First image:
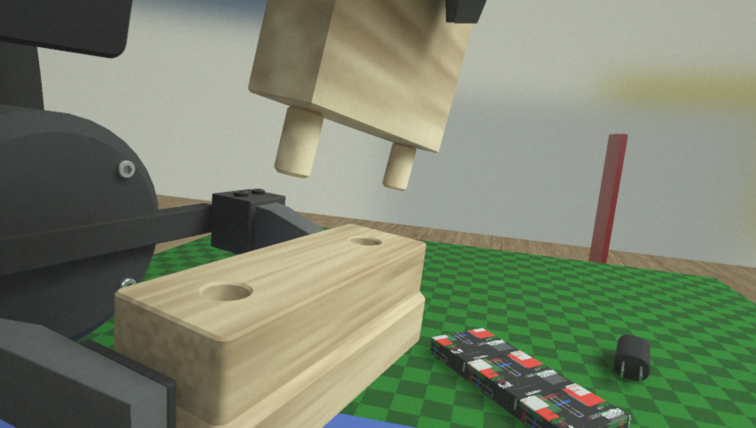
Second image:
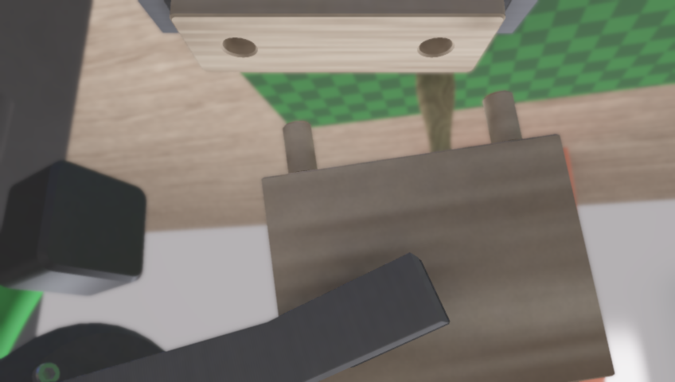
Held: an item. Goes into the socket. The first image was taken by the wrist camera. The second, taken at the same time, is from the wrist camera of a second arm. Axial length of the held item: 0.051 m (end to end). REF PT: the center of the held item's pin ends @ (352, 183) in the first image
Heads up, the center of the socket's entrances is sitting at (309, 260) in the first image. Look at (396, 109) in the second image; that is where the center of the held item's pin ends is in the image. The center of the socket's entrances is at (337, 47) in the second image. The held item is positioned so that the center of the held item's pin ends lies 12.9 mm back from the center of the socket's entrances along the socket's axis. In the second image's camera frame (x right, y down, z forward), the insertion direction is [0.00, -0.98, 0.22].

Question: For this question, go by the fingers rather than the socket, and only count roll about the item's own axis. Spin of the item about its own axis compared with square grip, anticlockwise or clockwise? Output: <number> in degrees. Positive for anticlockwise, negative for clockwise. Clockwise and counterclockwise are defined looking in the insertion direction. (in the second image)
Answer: -25
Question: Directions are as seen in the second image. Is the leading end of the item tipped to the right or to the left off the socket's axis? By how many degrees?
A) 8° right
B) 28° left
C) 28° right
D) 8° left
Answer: D
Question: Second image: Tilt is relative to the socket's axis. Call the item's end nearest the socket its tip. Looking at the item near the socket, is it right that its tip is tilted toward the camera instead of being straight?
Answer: Yes
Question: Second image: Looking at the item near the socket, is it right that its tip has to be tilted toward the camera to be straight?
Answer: No
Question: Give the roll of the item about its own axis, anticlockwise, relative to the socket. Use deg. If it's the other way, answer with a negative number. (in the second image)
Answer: 1
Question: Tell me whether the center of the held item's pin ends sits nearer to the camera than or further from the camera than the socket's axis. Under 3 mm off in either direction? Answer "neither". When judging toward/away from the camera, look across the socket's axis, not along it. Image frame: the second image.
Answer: neither
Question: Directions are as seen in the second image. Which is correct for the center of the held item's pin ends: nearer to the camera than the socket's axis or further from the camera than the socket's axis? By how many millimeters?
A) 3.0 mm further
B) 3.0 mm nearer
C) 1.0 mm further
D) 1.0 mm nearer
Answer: C
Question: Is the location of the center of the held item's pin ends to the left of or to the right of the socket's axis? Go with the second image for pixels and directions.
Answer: right
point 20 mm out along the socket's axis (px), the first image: (320, 146)
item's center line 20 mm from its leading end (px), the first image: (378, 78)
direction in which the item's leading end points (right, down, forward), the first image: [-0.25, 0.96, 0.11]
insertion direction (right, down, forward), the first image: [-0.12, 0.97, 0.21]
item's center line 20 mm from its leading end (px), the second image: (414, 212)
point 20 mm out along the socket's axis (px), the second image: (337, 144)
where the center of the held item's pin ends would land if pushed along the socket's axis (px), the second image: (394, 48)
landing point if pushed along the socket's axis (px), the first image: (345, 248)
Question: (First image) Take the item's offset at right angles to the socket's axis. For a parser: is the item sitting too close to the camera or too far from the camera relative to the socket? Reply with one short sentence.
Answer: It is too far from the camera.
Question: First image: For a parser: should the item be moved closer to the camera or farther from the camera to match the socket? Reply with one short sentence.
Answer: It should be moved closer to the camera.
